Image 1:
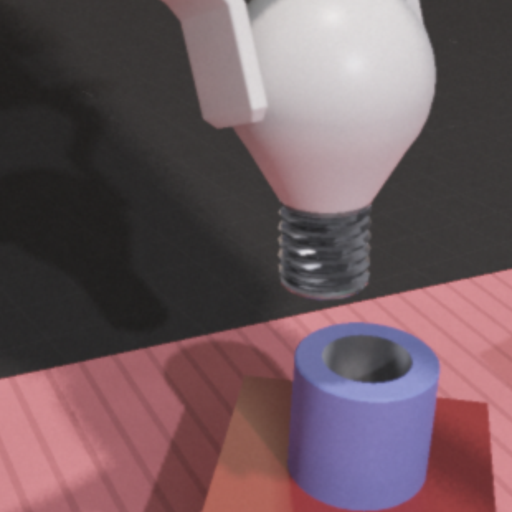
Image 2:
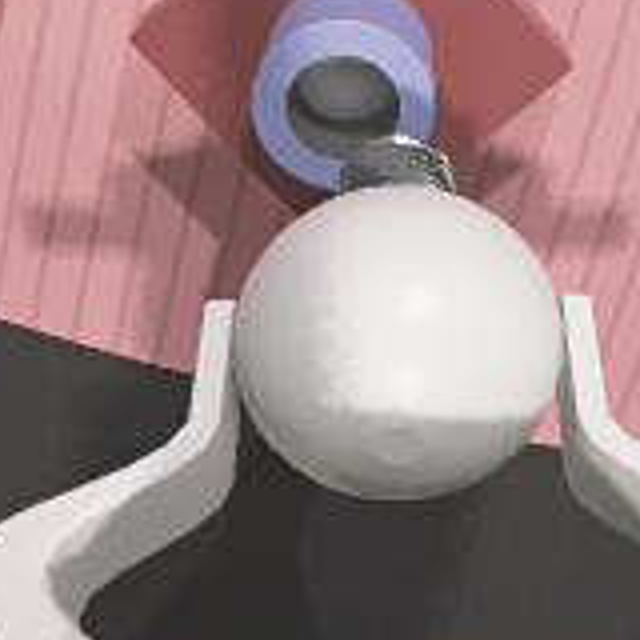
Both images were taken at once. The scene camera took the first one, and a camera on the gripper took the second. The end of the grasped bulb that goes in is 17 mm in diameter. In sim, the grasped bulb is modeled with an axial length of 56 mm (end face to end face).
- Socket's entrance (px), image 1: [367, 358]
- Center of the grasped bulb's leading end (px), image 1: [323, 281]
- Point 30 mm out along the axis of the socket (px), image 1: [381, 217]
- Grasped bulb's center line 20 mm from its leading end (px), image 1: [325, 179]
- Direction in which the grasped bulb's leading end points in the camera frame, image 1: [-0.01, 0.92, 0.40]
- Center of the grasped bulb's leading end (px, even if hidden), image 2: [396, 185]
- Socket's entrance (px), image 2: [342, 108]
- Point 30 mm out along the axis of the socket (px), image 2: [332, 189]
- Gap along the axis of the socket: 17 mm
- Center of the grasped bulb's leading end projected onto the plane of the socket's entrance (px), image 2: [396, 140]
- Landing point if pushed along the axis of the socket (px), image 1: [317, 360]
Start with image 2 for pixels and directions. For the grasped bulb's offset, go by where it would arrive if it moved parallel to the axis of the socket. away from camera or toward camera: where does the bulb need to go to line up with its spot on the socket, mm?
toward camera, 5 mm
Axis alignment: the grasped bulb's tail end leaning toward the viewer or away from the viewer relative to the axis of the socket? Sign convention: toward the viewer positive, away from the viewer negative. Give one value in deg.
-4
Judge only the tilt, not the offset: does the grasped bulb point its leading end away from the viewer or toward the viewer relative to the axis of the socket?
Toward
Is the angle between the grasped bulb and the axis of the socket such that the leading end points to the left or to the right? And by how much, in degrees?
Left, 1°
